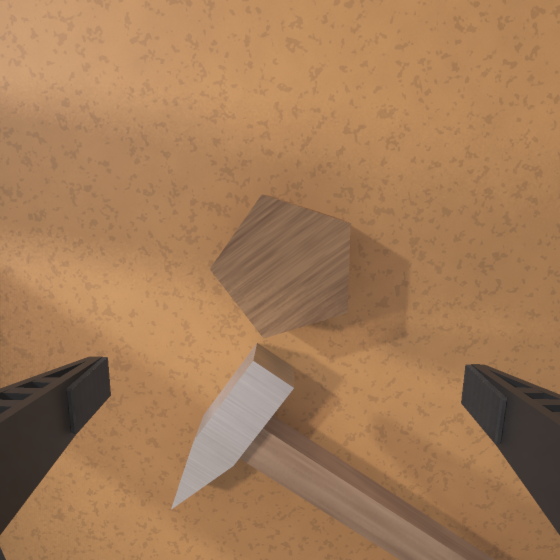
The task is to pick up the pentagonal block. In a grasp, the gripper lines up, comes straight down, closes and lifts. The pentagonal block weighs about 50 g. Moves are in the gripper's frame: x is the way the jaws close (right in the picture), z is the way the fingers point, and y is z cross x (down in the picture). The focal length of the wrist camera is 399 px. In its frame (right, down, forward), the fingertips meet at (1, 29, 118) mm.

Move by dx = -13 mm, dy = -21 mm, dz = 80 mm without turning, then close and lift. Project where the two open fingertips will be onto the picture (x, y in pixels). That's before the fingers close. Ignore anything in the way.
(151, 261) and (367, 265)

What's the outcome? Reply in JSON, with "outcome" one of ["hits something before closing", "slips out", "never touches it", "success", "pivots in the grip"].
{"outcome": "success"}

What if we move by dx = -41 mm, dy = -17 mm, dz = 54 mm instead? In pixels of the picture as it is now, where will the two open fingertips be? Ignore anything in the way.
(66, 281) and (312, 285)

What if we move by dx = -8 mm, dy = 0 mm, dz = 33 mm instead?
(125, 338) and (402, 343)

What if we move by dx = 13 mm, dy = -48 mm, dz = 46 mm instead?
(187, 207) and (460, 210)

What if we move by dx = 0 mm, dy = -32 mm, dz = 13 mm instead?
(120, 261) and (455, 267)

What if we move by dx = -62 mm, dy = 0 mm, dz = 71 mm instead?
(45, 307) and (265, 311)

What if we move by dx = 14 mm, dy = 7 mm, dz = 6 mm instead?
(164, 389) and (498, 396)

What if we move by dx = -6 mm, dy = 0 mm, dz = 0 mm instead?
(89, 375) and (441, 383)

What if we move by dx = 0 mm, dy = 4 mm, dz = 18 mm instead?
(133, 362) and (438, 369)
